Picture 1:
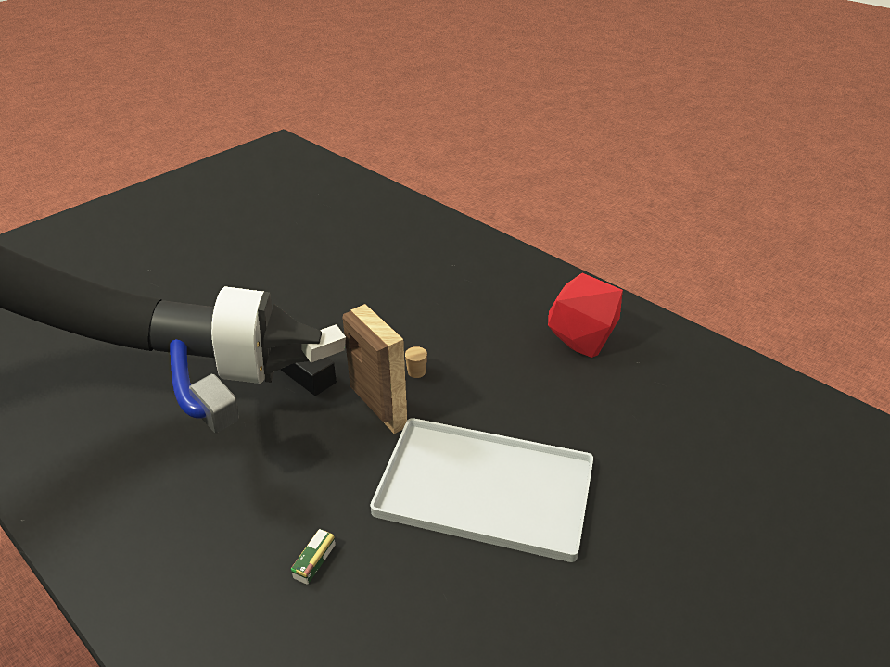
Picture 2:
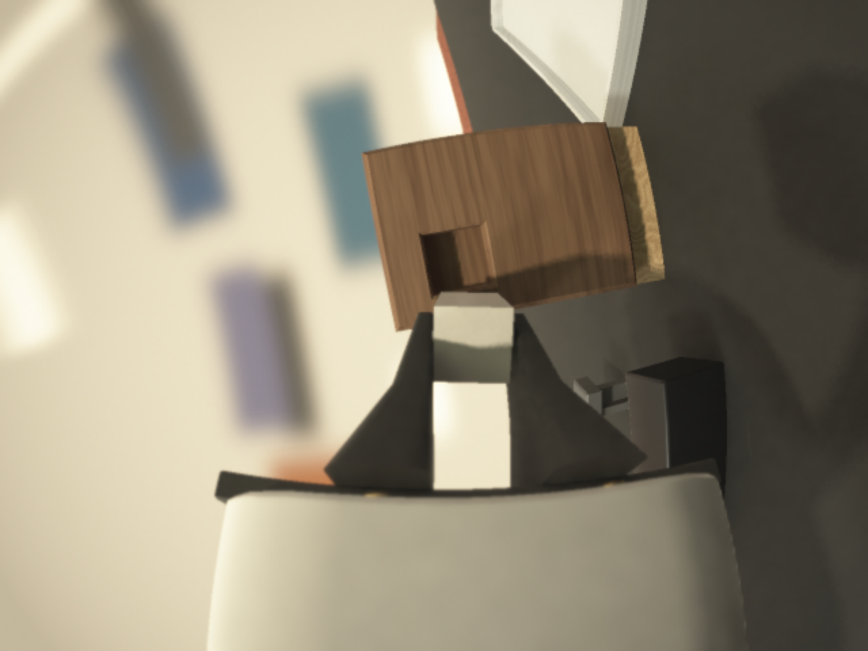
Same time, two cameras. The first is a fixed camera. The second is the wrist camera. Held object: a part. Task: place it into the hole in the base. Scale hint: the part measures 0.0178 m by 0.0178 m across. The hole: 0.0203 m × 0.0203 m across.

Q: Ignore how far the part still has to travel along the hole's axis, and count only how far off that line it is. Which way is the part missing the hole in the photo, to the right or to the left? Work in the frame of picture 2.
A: It's missing it to the right.

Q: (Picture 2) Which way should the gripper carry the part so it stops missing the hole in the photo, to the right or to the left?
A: It should carry it to the left.

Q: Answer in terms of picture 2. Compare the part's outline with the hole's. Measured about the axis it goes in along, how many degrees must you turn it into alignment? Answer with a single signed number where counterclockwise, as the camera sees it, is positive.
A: +11 degrees

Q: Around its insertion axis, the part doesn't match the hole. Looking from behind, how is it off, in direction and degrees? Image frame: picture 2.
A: Clockwise by 11°

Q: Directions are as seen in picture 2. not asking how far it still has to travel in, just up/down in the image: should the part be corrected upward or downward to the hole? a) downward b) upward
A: b

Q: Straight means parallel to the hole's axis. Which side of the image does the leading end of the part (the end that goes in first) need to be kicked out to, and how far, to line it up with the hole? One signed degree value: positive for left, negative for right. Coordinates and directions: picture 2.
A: 4°
